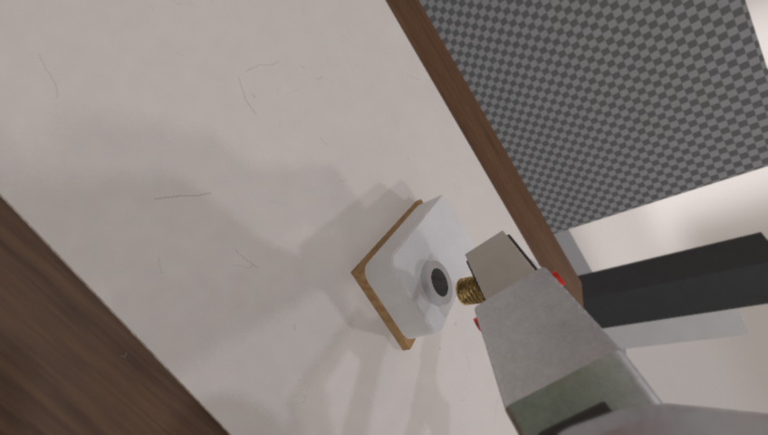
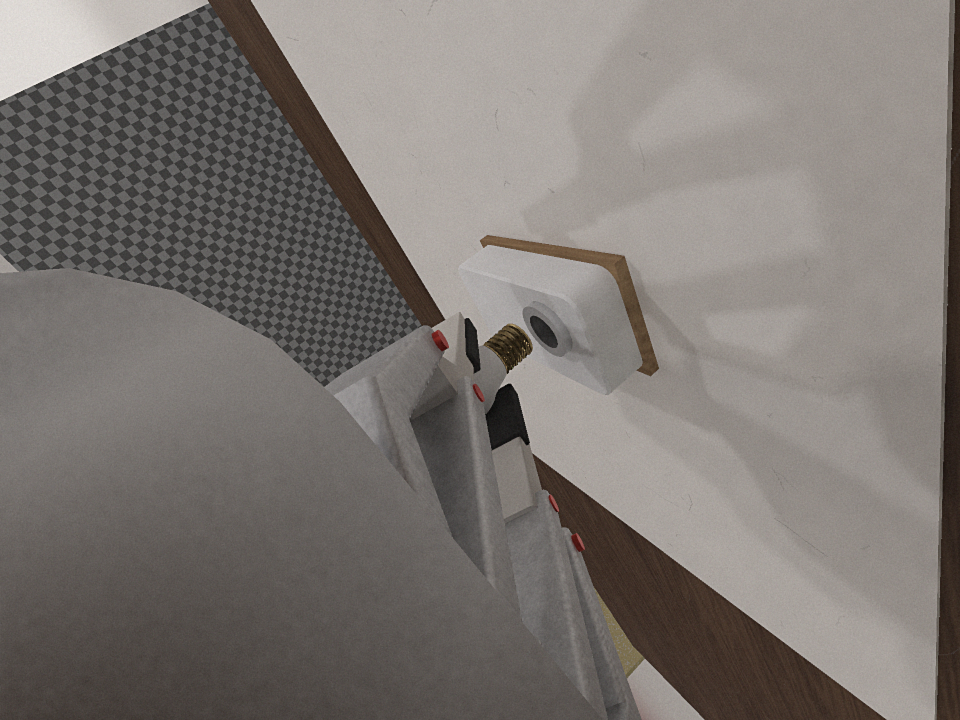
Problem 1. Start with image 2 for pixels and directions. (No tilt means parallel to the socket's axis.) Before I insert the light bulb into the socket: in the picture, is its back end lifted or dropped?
Dropped
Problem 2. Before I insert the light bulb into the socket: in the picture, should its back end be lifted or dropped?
Lifted
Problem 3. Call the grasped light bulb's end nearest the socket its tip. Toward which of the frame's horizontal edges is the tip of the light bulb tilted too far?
Toward the top edge
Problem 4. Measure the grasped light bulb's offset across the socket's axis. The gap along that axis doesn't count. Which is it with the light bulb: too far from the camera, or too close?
Too close to the camera, 6.7 mm.
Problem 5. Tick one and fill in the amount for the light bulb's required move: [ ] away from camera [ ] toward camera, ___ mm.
Away from camera, 6.7 mm
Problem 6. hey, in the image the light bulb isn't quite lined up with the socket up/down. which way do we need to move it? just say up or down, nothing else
down
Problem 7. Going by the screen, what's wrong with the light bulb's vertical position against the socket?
It's high
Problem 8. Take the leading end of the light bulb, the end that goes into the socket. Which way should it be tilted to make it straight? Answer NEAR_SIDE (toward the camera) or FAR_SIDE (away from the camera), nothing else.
NEAR_SIDE
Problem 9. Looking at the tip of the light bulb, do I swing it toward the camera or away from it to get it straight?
Toward
